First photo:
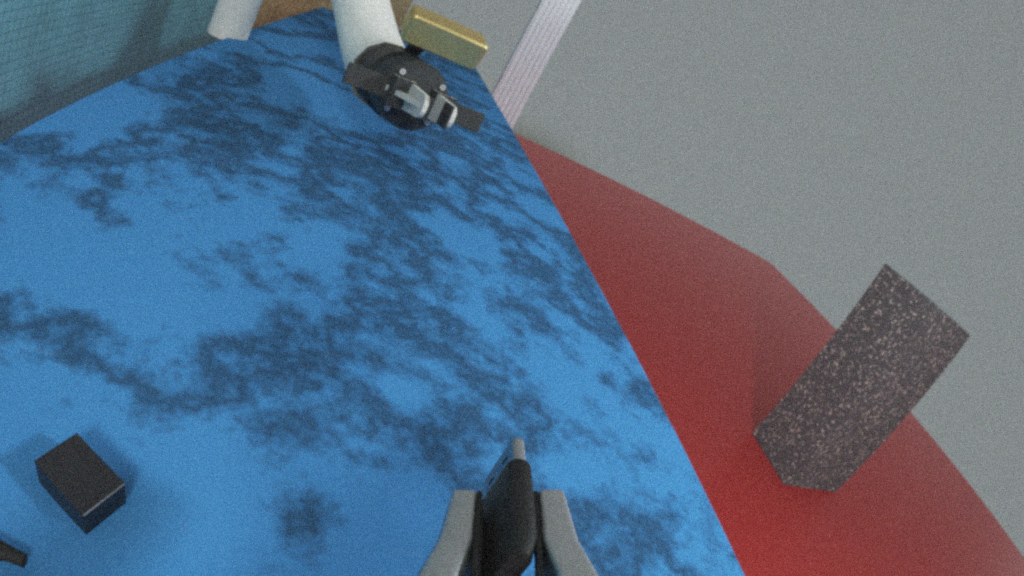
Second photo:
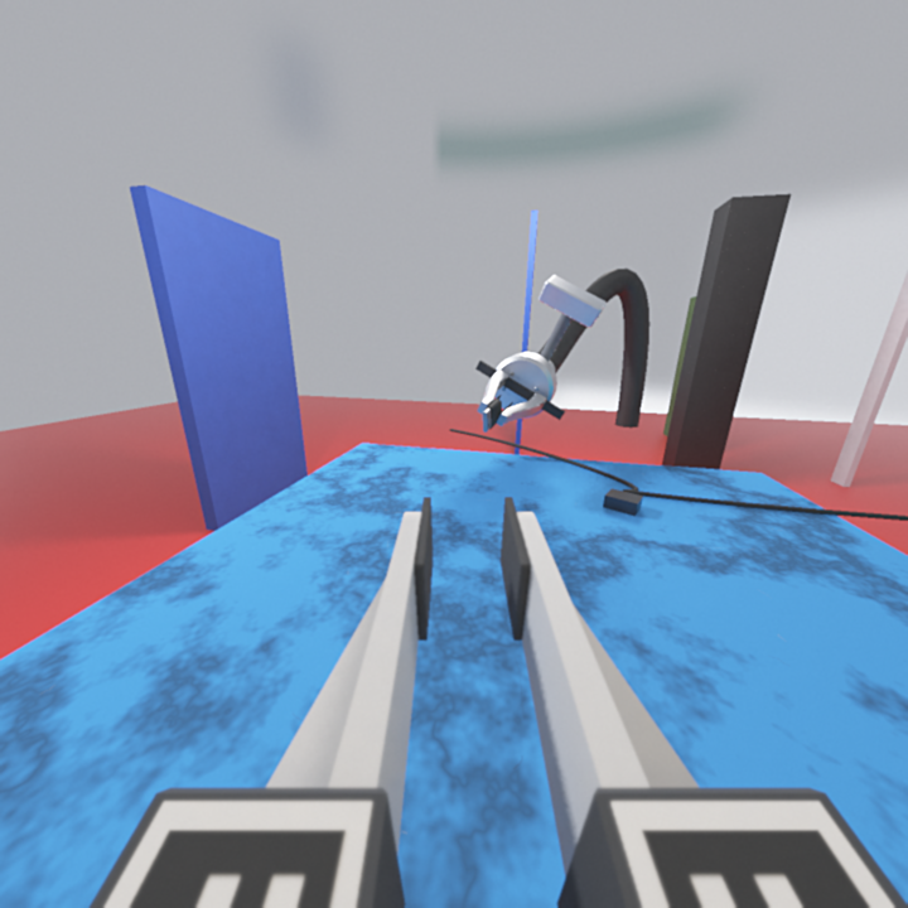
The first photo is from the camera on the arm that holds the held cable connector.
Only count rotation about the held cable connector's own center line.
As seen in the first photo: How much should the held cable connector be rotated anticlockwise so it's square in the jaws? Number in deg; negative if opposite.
28
